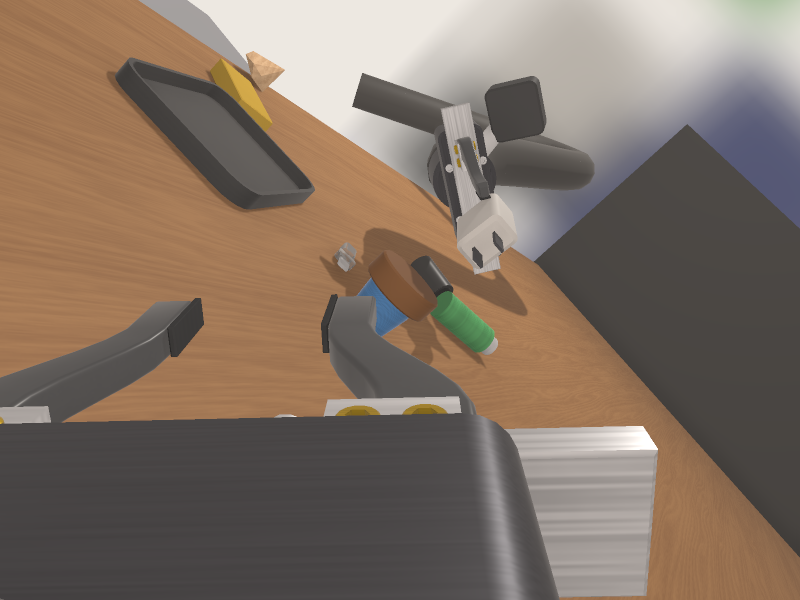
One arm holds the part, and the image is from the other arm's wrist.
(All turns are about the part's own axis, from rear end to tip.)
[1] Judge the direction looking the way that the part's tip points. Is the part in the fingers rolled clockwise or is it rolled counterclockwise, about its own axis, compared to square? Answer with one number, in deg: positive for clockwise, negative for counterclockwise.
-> 28
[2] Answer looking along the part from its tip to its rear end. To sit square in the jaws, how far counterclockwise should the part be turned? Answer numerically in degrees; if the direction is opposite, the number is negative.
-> -28
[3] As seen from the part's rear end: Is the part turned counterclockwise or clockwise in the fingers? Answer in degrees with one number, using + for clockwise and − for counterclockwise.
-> 28
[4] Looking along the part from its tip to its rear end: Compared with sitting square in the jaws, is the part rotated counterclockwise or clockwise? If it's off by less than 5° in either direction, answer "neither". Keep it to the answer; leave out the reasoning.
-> Counterclockwise
